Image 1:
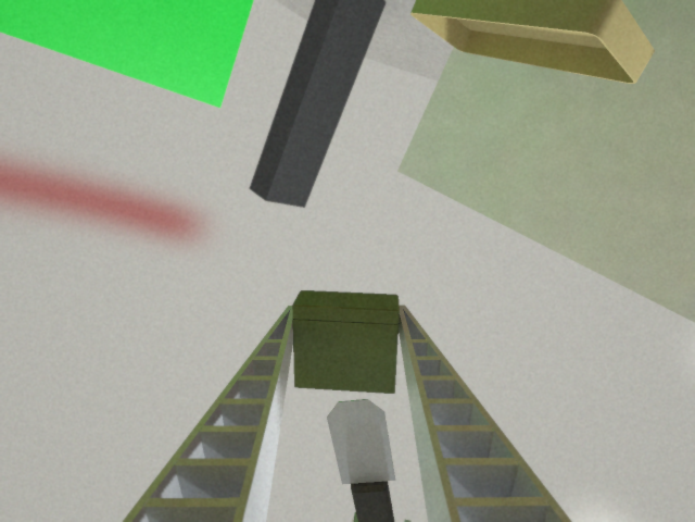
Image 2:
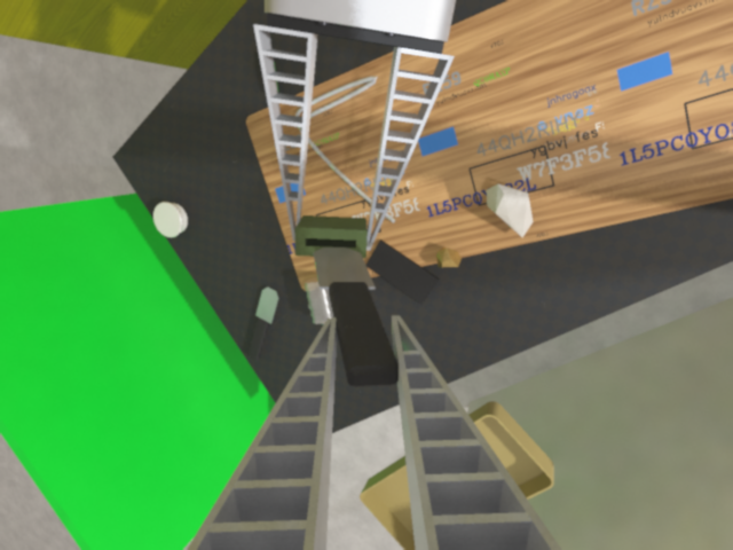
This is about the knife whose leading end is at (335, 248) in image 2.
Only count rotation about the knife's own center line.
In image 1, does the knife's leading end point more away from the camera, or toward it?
toward
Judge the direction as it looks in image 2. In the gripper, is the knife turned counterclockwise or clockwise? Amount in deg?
clockwise, 6°
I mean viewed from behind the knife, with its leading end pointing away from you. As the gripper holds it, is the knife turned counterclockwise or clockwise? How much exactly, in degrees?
clockwise, 6°
